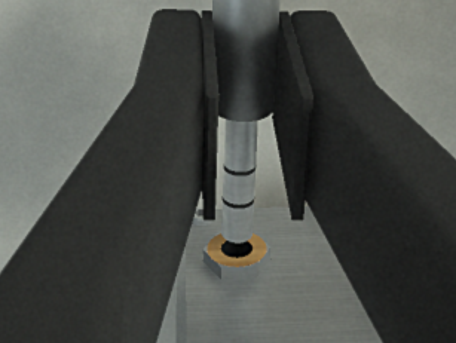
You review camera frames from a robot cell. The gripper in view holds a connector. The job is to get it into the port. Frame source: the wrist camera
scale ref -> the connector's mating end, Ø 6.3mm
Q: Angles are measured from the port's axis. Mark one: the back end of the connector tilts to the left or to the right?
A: right
